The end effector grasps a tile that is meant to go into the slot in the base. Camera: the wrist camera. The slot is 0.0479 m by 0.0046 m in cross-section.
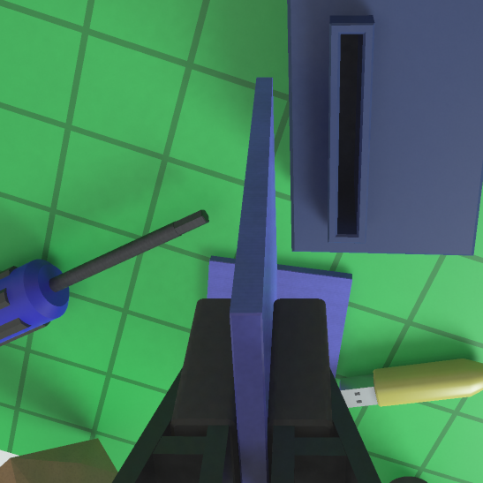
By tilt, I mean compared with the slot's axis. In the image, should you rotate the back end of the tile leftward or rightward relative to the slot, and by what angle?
Leftward, 5°
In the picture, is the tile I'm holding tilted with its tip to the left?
Yes
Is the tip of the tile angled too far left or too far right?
Too far left
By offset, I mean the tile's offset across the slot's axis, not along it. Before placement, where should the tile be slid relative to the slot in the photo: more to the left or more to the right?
It should be slid more to the right.
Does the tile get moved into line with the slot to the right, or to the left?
right
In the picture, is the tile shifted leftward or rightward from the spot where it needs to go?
It's shifted leftward.
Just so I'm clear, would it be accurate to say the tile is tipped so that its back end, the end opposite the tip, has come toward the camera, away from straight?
No
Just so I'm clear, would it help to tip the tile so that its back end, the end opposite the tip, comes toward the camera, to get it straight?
Yes
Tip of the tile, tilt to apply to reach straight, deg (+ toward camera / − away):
-2°
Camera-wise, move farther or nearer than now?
Nearer
